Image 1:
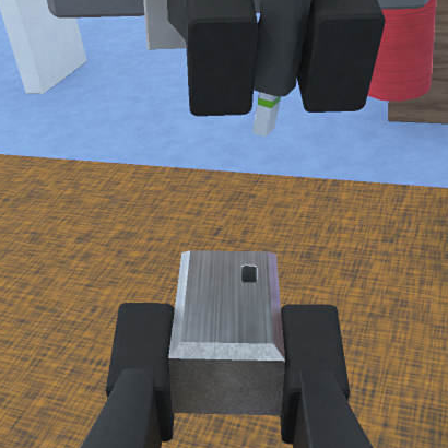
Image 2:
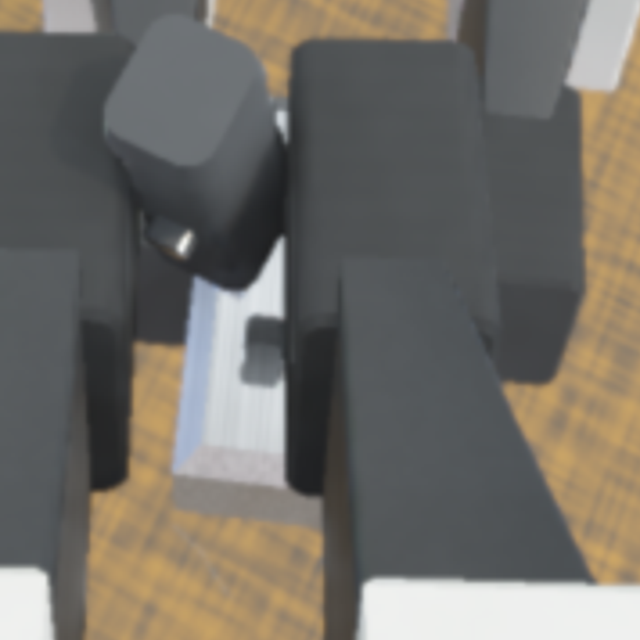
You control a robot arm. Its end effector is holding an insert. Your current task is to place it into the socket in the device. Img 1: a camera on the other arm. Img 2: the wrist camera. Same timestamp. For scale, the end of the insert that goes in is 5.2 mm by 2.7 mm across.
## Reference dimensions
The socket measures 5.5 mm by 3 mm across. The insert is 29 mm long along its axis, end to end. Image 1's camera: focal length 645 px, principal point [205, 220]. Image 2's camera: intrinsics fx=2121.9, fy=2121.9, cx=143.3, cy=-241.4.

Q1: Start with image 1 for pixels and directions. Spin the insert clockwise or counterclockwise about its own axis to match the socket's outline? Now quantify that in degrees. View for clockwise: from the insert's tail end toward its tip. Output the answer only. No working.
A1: 22° counterclockwise
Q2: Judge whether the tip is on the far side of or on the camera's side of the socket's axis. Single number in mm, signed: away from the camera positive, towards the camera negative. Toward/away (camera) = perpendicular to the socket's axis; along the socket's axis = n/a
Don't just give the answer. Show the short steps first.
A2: Image 1: tip at [263, 130], socket at [249, 273]
Image 2: tip at [242, 258], socket at [262, 350]
Let g be the gap along the axis, d the offset away from image 1's camera, and s the offset to the right in image 1
s ≈ 1.8 mm
In image 1 it looks 25.2 mm out along the axis: 0.79 g + 0.61 d - 0.01 s = 25.2
In image 2 it looks 5.5 mm out along the axis: 0.26 g - 0.97 d + 0.04 s = 5.5
Solving: g = 30.0 mm, d = 2.5 mm
Answer: +2.5
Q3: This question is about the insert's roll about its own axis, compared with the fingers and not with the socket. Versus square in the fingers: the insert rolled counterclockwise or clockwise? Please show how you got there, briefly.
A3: Across its tip, its midline runs from [256, 128] to [271, 132]
Square in the fingers, that would run from [256, 129] to [271, 130]
So it's rolled about 27° clockwise
Answer: clockwise
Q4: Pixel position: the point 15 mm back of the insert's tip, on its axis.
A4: [278, 46]
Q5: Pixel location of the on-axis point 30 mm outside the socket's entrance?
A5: [253, 136]
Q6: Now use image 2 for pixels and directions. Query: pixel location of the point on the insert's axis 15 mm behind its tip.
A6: [213, 179]
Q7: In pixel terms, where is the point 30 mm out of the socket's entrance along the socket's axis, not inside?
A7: [274, 228]
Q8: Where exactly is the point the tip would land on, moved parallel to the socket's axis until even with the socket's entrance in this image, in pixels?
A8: [235, 377]
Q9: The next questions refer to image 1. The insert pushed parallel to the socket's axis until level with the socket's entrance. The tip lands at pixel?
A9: [258, 266]
